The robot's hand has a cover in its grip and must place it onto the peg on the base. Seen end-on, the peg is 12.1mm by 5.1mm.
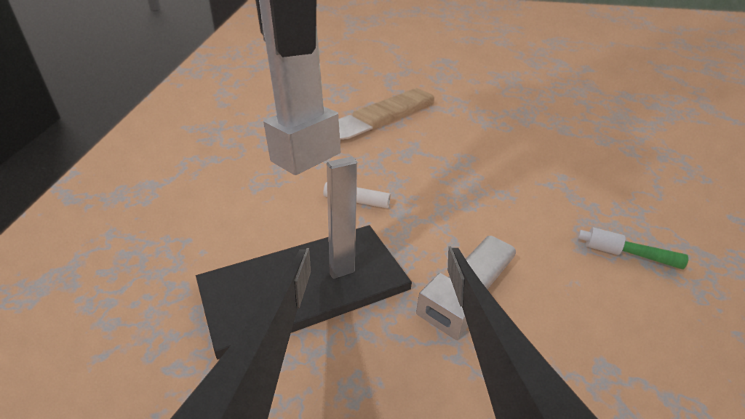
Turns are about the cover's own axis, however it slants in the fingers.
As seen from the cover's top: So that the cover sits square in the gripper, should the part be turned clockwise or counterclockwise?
clockwise
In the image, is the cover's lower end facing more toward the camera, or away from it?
away
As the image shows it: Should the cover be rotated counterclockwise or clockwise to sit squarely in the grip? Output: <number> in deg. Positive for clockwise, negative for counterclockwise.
20
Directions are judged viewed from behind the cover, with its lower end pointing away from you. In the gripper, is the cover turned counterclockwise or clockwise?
counterclockwise
